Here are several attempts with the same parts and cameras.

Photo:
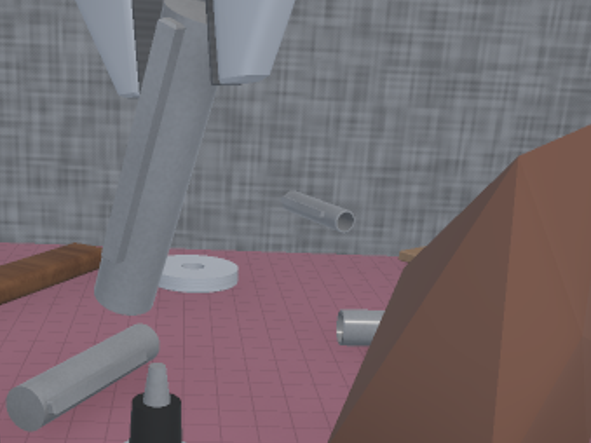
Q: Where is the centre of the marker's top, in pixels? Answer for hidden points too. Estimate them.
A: x=157, y=365
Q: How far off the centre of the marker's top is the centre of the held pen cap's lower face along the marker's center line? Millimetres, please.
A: 2 mm

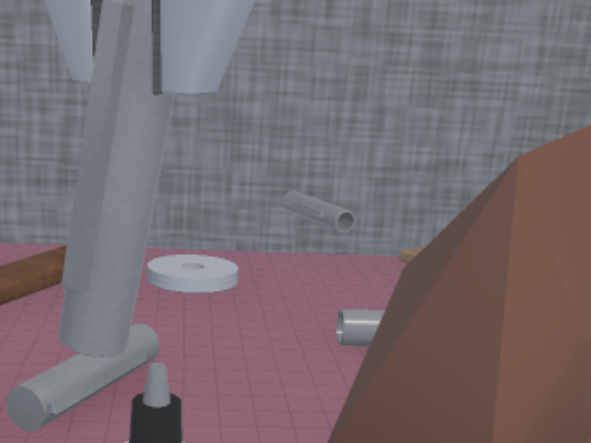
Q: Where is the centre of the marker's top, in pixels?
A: x=157, y=365
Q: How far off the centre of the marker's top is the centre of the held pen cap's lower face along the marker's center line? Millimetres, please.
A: 1 mm

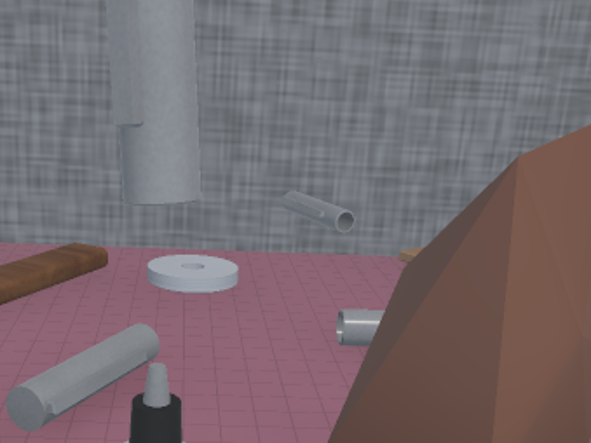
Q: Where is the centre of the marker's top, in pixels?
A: x=157, y=365
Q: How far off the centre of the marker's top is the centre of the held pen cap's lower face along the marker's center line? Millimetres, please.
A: 27 mm

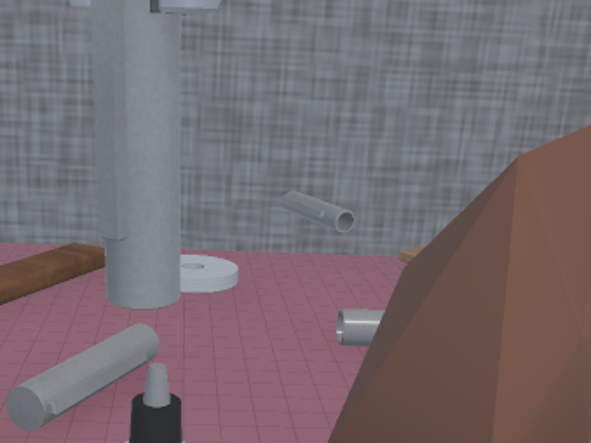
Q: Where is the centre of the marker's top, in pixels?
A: x=157, y=365
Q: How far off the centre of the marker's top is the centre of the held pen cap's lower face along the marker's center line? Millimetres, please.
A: 11 mm

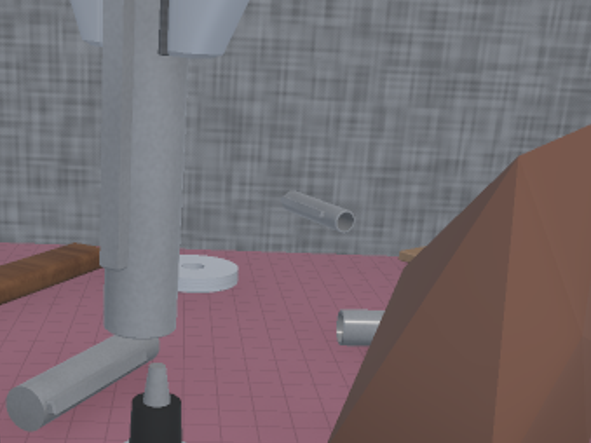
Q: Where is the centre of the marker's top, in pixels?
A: x=157, y=365
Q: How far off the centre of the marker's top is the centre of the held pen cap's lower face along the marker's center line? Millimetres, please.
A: 6 mm

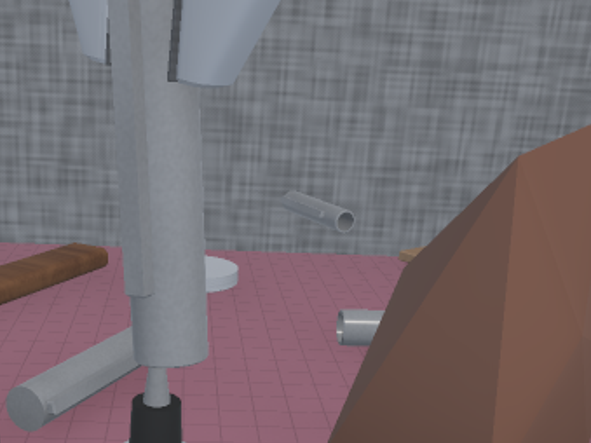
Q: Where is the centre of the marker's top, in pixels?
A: x=157, y=365
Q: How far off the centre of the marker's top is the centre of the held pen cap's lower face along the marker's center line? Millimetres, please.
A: 3 mm

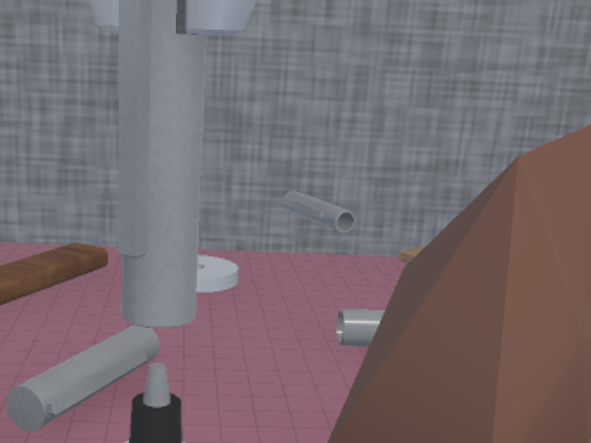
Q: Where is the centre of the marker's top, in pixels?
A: x=157, y=365
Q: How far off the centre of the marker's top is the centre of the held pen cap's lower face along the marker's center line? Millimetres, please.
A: 8 mm

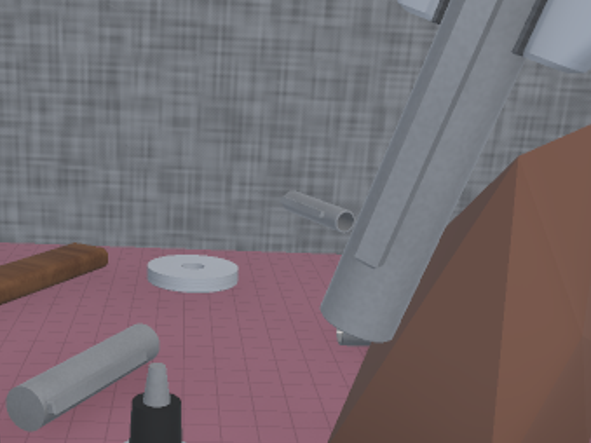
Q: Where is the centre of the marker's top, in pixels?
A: x=157, y=365
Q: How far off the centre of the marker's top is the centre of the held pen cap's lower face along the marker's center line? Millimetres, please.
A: 11 mm
